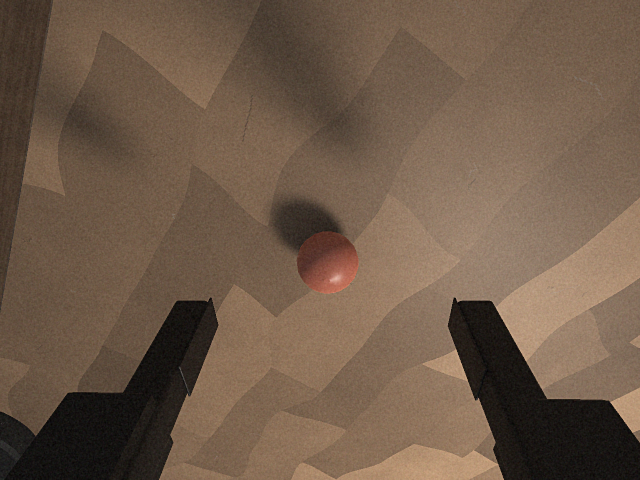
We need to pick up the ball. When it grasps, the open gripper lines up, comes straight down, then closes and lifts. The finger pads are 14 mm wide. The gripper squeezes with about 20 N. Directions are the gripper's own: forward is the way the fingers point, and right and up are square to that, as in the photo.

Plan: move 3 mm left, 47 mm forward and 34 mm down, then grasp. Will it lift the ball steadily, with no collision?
No.
